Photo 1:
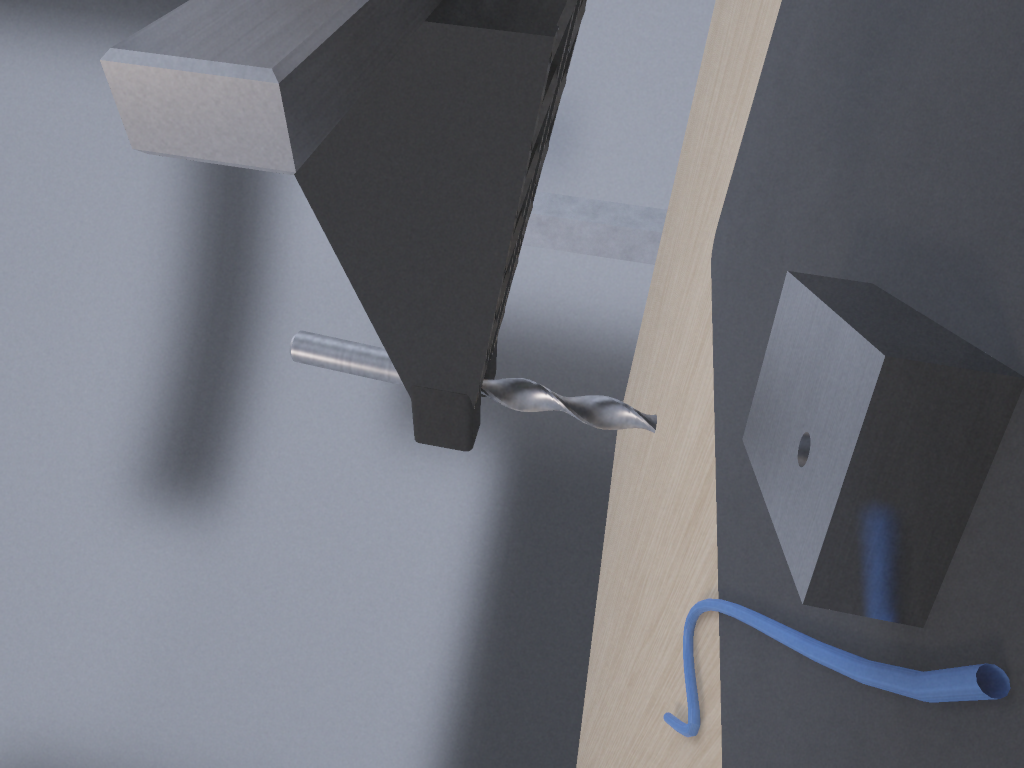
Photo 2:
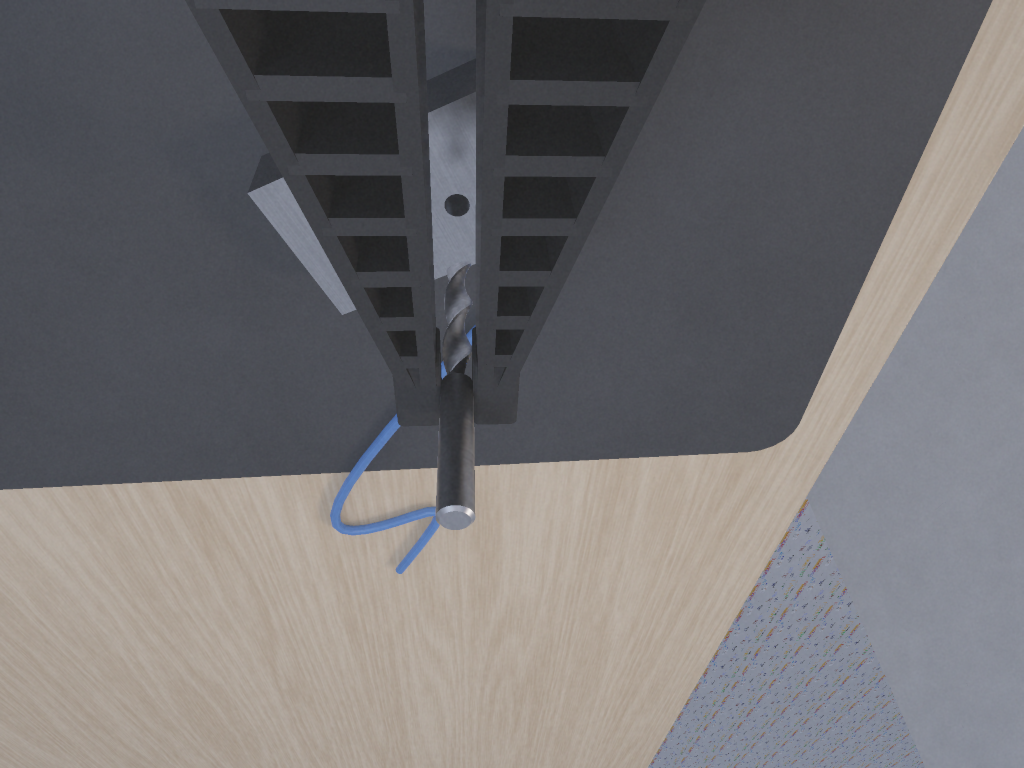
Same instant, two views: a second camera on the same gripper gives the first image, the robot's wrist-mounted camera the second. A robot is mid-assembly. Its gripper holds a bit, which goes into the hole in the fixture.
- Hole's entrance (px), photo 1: (803, 449)
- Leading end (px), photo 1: (655, 423)
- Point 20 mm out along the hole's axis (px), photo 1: (687, 429)
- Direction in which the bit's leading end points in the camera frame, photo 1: [0.97, 0.21, -0.09]
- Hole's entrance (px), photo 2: (457, 205)
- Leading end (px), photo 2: (458, 267)
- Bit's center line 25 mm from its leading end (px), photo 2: (457, 341)
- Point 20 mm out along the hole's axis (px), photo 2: (458, 253)
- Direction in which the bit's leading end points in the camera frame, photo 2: [-0.05, -0.69, 0.72]
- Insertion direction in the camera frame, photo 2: [-0.07, -0.72, 0.69]
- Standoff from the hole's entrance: 25.6 mm
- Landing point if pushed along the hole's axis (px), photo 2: (457, 205)
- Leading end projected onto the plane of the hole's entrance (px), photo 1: (803, 449)
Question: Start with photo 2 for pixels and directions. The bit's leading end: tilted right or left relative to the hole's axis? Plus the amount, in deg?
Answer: 1.2 degrees right
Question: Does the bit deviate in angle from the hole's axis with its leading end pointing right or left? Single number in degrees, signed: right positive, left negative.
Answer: 1.2
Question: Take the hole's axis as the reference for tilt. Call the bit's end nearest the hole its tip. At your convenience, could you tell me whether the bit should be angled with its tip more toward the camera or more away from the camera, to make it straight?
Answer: Toward
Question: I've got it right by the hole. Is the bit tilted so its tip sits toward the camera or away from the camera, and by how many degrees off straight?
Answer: Tip away from the camera, 2.3°
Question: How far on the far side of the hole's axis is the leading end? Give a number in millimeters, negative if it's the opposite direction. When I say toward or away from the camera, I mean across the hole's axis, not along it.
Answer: 0.0
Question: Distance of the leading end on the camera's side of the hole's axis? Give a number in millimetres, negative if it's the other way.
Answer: 0.0
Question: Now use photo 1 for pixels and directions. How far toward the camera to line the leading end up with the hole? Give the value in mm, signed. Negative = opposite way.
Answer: 0.0
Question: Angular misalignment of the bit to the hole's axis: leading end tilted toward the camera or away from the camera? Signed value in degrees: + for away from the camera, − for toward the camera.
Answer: 0.8
